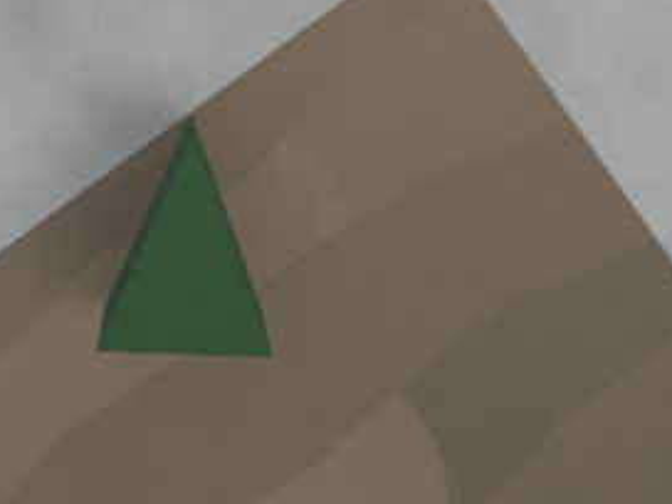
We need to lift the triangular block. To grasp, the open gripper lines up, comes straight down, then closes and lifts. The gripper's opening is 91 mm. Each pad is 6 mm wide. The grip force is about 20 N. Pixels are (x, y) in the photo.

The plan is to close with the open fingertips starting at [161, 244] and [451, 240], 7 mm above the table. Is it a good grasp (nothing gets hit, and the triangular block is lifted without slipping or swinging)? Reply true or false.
false
